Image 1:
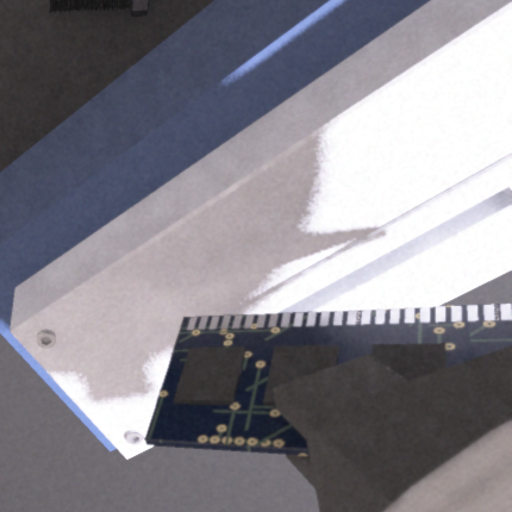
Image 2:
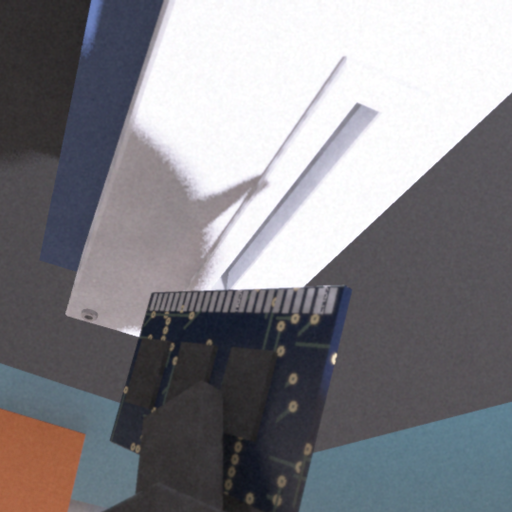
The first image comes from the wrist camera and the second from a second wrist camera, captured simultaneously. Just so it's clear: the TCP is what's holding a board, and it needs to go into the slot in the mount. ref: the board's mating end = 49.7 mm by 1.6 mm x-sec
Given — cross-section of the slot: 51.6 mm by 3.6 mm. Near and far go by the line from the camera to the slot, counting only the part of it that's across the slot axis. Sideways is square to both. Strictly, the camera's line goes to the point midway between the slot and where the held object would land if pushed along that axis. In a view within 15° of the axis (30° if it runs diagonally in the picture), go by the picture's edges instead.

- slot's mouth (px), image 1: (355, 279)
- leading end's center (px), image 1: (331, 313)
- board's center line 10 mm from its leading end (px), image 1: (326, 353)
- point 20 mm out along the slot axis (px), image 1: (396, 337)
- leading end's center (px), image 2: (230, 290)
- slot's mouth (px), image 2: (275, 222)
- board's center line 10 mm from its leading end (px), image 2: (215, 347)
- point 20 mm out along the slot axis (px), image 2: (266, 322)
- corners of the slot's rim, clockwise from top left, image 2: (356, 103), (379, 113), (225, 295), (210, 290)
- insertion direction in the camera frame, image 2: [0.14, -0.88, 0.46]
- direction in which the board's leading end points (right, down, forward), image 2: [0.26, -0.96, 0.11]
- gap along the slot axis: 12.2 mm
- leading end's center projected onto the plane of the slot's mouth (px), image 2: (237, 233)
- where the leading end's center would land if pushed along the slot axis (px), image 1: (312, 280)

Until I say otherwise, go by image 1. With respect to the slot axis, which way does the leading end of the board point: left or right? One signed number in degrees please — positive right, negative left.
22

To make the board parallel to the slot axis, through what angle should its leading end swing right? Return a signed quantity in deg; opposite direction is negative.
-22

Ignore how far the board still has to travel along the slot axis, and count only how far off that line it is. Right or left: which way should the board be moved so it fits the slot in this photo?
right

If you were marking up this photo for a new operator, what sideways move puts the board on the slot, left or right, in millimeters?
Right, 6.0 mm

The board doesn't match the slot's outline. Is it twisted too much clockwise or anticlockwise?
clockwise

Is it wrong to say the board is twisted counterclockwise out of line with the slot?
Yes
